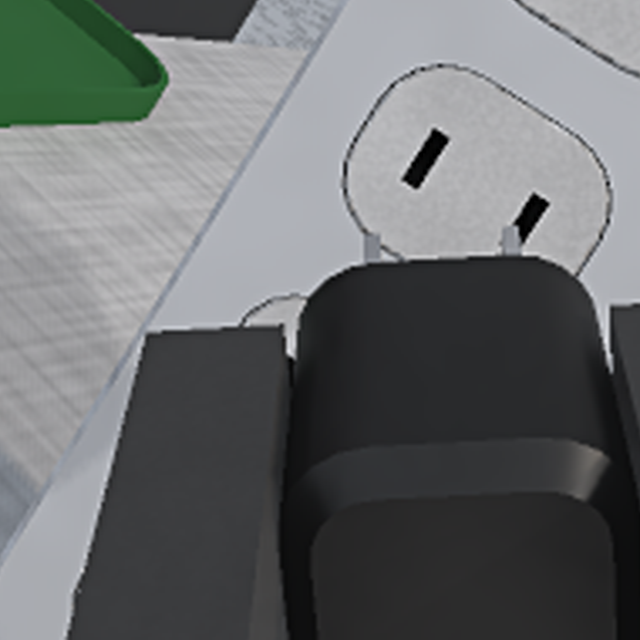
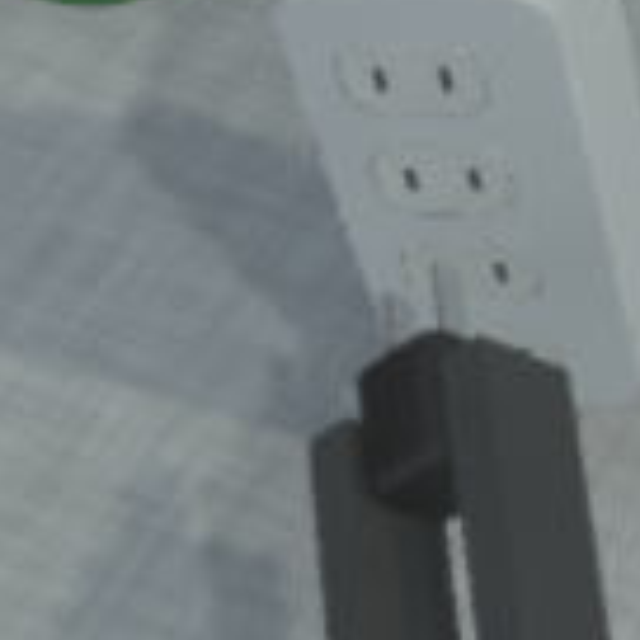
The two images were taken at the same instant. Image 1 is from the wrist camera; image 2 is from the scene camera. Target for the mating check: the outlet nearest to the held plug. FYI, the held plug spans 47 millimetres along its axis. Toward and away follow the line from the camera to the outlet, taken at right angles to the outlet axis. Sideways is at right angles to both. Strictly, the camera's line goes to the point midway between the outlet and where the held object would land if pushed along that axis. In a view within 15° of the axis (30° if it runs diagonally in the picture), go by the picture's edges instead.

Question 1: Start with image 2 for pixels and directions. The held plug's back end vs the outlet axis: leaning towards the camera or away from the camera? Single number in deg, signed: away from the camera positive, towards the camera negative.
1

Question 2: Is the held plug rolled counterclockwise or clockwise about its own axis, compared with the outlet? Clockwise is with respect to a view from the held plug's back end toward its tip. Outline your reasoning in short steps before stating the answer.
Across its tip, its midline runs from [394, 298] to [447, 264]
Matched to the outlet, that would run from [383, 288] to [457, 273]
So it's rolled about 34° counterclockwise
Answer: counterclockwise

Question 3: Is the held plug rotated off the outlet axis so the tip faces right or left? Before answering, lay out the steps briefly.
Tip at [420, 281]
30 mm back along its center line: [437, 413]
If it were straight, that would be at [392, 409]
The difference has a component of 44.7 px right
At about 5.45 px/mm, that's 44.7 / 5.45 = 8.2 mm
Its back end leans asin(8.2 / 30) = 16° that way, so its tip points left
Answer: left
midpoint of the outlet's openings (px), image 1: [475, 191]
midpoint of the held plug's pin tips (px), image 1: [442, 258]
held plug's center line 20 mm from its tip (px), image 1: [450, 381]
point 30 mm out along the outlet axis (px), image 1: [434, 274]
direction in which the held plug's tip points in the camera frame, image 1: [0.01, -0.31, 0.95]
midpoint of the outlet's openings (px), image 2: [443, 180]
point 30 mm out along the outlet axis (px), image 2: [416, 301]
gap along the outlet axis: 25.2 mm
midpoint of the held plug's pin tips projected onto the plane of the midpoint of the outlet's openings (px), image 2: [443, 180]
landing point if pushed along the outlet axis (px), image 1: [475, 191]
